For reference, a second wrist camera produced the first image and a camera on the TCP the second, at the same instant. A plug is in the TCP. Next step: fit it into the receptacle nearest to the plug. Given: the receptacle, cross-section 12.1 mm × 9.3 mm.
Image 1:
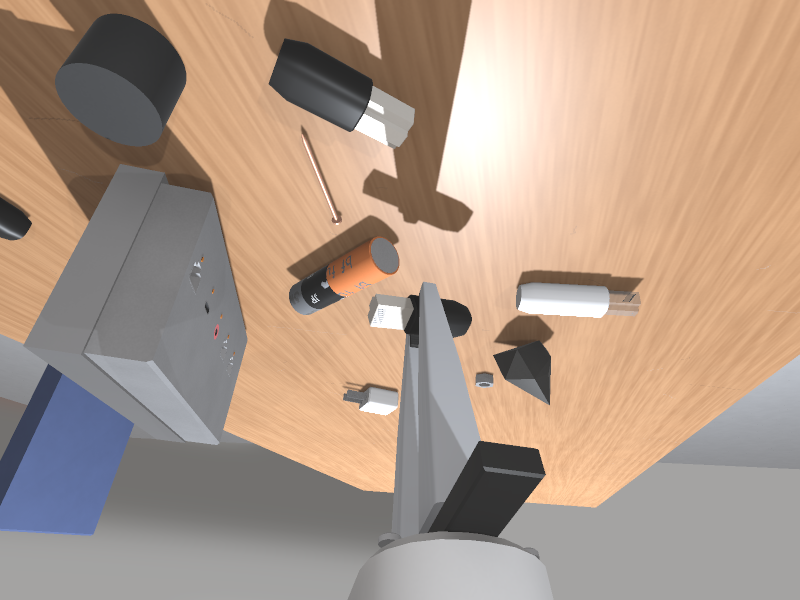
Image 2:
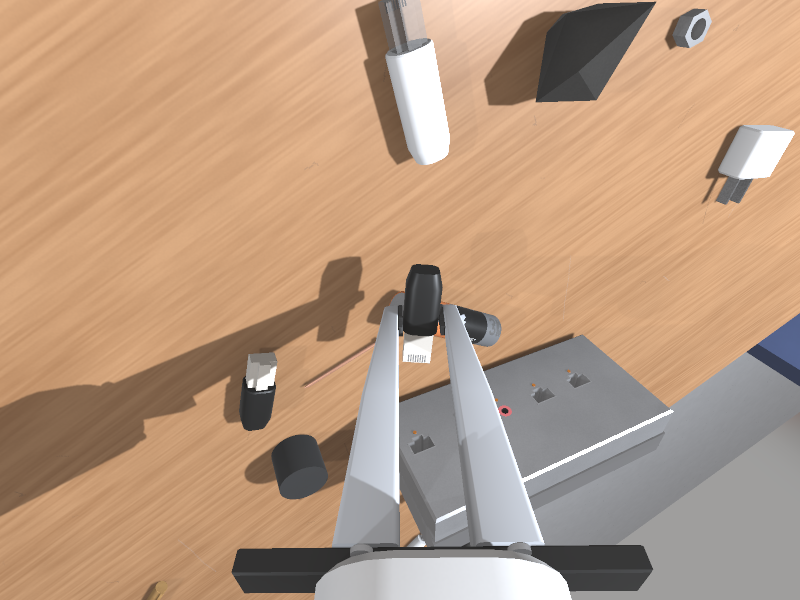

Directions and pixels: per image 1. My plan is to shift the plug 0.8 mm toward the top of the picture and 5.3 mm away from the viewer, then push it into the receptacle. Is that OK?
Not yet. Tilt the plug's tail end 3° toward the bottom of the picture and 14° toward the viewer, pivoting on its tip. Twist it 24° anticlockwise, as seen from its tail end. Then make that move, and slide it straight in.
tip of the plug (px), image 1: (372, 310)
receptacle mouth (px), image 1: (195, 277)
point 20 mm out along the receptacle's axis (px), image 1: (247, 286)
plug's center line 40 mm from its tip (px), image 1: (461, 320)
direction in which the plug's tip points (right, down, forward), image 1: [-0.93, -0.12, -0.35]
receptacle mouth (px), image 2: (421, 444)
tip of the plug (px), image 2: (415, 358)
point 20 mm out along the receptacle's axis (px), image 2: (421, 421)
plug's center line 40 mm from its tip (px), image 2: (425, 272)
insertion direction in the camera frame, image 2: [0.04, 0.79, 0.61]
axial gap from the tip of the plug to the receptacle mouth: 69.6 mm
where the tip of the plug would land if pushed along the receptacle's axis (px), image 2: (417, 452)
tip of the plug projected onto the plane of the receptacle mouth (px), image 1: (190, 278)
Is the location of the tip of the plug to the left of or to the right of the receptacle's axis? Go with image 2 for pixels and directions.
left
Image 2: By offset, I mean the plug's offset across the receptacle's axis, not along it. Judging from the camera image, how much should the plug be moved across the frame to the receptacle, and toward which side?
2.5 mm toward the right
